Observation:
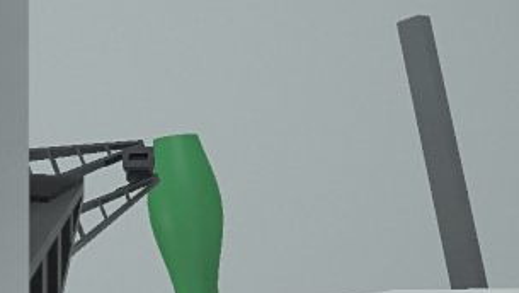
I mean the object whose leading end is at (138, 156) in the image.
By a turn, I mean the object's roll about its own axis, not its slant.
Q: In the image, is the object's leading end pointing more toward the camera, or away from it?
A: Toward

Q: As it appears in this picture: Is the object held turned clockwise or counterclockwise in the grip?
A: Clockwise
